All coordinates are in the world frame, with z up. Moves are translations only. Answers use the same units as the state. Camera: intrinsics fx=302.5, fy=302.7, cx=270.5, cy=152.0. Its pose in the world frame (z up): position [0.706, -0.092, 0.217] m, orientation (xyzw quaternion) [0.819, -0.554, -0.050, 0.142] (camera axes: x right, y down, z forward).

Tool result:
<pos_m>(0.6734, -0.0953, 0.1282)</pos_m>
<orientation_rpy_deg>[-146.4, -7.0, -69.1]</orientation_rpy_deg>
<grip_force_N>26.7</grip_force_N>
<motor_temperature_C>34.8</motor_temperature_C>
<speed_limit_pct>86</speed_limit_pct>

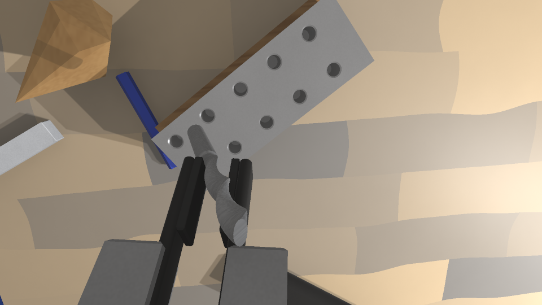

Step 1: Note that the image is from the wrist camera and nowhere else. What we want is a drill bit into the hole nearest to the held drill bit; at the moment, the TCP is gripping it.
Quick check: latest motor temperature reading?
34.8 C
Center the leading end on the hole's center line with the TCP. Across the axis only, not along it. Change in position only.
(0.0000, -0.0001, 0.0000)
